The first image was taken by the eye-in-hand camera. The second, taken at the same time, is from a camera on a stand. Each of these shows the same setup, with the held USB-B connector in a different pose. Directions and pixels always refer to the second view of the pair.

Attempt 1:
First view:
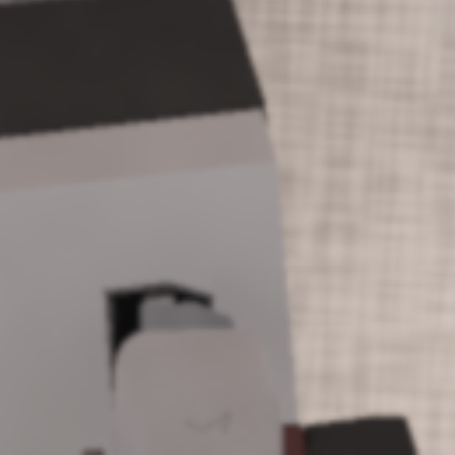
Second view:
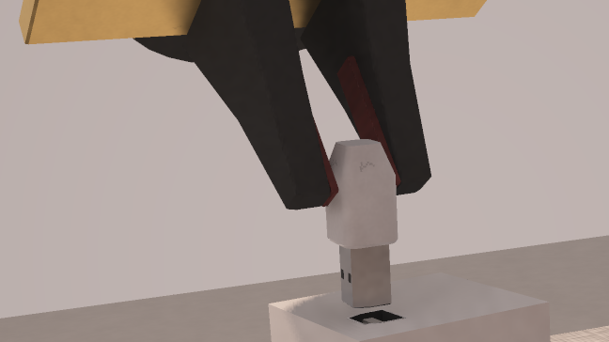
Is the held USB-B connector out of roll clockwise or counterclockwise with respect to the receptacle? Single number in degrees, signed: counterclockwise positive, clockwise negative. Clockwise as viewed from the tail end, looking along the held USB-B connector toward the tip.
-6

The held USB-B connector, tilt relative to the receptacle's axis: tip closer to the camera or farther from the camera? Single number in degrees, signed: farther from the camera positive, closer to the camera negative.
3

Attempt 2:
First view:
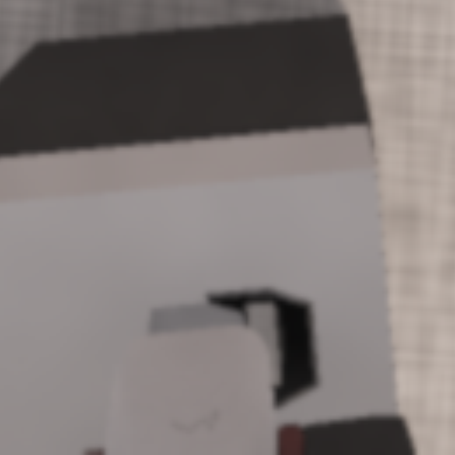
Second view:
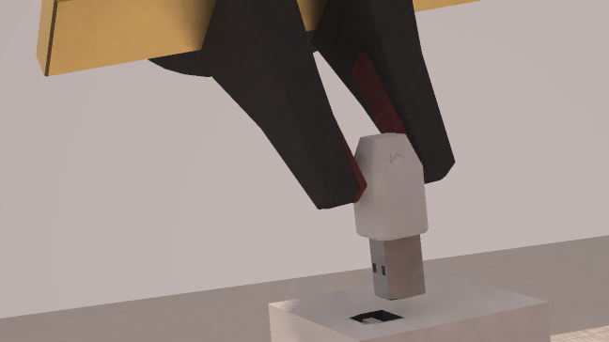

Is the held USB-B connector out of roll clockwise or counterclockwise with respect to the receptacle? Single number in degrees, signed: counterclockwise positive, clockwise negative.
0

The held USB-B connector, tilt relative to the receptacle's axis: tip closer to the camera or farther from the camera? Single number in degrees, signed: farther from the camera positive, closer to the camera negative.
1
